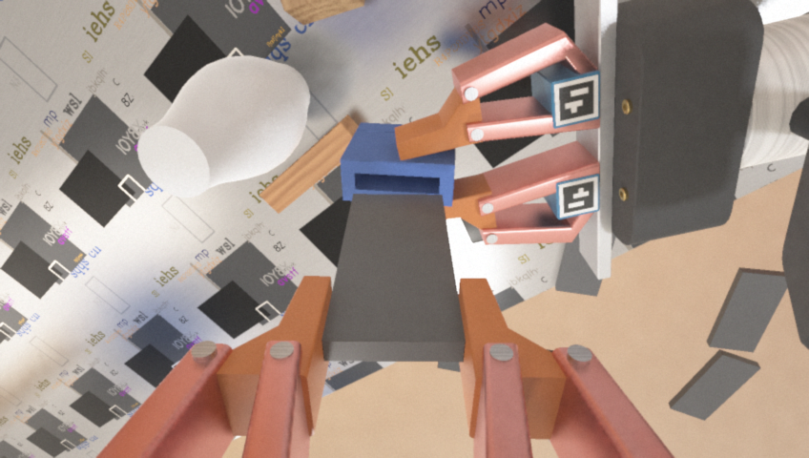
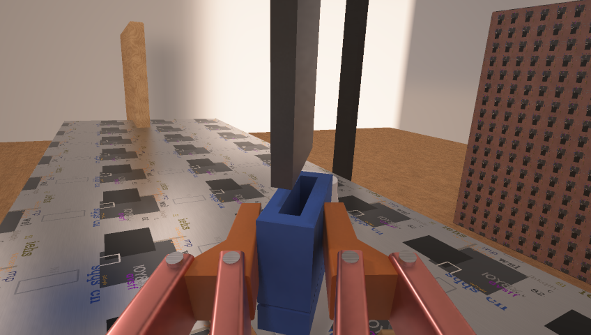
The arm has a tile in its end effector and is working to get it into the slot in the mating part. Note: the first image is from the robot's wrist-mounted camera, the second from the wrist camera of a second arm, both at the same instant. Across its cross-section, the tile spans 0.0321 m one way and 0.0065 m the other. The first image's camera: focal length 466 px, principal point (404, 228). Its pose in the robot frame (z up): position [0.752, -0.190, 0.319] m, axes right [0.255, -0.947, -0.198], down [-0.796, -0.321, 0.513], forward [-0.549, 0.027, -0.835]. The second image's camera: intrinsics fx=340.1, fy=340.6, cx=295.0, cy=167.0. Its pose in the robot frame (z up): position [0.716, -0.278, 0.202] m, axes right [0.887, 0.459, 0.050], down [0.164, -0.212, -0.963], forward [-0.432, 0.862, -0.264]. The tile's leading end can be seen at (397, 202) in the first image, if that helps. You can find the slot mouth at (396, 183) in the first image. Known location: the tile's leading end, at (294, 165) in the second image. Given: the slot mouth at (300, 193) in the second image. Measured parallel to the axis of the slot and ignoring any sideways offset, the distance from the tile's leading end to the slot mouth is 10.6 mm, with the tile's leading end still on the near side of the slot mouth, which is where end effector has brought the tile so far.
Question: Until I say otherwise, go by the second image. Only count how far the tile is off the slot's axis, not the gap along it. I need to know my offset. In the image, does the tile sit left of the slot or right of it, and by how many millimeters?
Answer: Left of it, 2 mm
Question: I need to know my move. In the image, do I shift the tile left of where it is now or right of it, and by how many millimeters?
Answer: Right of it, 2 mm
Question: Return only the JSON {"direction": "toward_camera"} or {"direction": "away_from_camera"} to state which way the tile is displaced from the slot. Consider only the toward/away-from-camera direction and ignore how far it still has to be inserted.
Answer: {"direction": "toward_camera"}
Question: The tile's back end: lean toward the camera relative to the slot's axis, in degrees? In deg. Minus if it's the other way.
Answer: 6
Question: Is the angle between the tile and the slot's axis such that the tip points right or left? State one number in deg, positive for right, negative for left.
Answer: 0
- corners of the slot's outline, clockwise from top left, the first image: (354, 173), (440, 177), (439, 194), (355, 189)
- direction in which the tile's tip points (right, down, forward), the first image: [0.00, -0.50, 0.86]
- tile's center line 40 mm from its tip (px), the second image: (297, 38)
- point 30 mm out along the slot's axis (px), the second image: (303, 106)
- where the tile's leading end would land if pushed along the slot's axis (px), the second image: (293, 194)
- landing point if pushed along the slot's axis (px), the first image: (401, 188)
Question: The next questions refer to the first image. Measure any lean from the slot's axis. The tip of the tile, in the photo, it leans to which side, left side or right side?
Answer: left
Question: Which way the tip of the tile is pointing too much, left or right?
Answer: It points too much to the left.
